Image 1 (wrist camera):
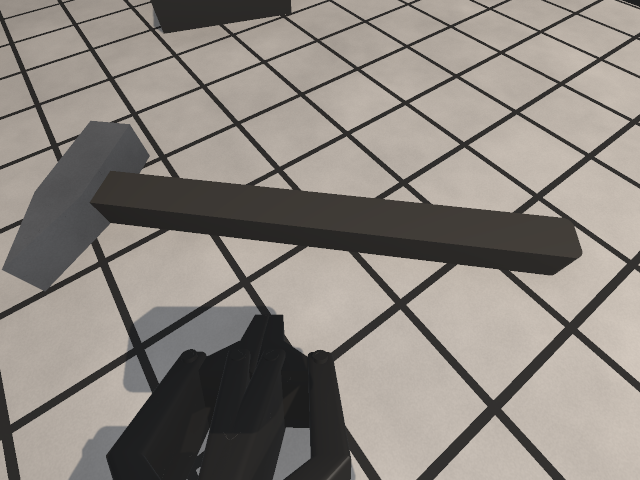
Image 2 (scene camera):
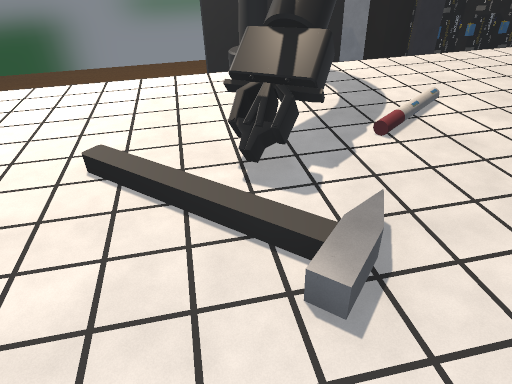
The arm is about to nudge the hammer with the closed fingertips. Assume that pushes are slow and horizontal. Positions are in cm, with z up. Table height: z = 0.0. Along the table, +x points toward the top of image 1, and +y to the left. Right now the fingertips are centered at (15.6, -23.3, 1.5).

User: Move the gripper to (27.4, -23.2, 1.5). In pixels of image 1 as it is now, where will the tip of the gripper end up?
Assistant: (285, 136)

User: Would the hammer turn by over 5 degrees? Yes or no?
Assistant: Yes
